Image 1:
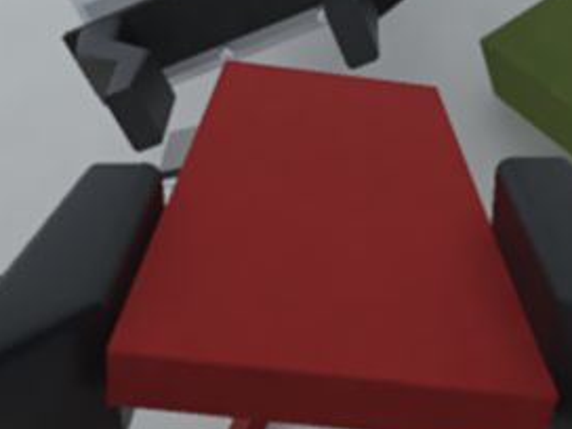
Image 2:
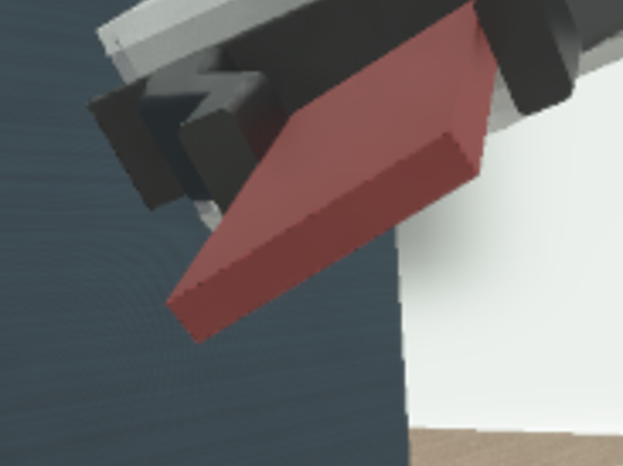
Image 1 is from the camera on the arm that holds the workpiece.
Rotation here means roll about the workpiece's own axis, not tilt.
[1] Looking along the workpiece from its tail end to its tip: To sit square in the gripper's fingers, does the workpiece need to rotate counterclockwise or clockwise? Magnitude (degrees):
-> 8° counterclockwise
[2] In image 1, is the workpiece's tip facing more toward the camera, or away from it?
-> away
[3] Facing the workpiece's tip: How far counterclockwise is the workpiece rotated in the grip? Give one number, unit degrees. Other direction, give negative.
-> +8
